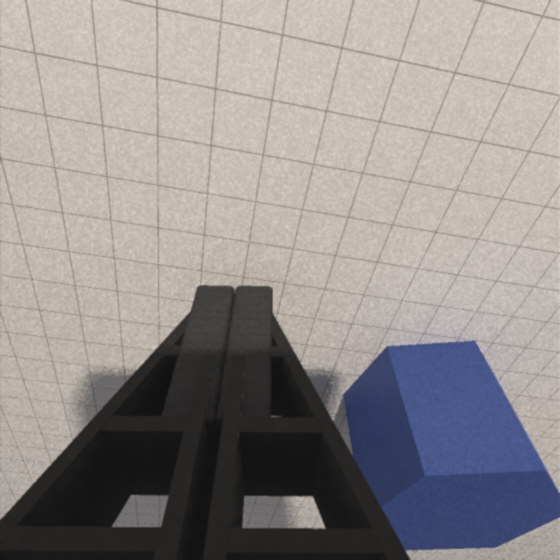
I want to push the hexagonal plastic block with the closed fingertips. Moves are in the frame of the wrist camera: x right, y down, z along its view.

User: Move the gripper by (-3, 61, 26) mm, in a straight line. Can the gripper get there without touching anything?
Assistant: Yes.

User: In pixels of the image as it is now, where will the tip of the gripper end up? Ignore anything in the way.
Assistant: (237, 499)

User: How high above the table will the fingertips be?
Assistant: 27 mm

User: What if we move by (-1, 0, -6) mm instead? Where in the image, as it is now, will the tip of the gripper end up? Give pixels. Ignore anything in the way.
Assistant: (229, 318)

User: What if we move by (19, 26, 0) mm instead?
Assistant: (313, 418)

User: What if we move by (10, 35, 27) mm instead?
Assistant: (277, 416)
